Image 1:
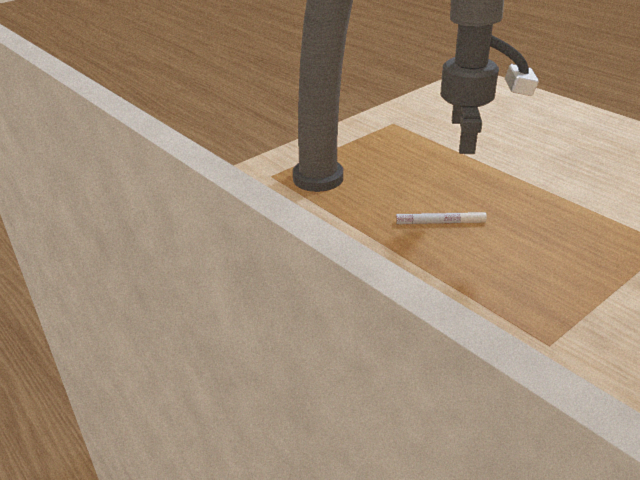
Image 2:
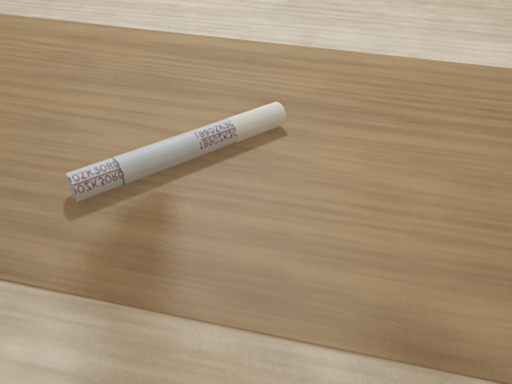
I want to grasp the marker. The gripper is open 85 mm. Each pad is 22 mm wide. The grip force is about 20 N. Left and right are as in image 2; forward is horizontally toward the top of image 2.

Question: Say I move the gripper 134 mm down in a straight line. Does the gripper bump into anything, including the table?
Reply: No
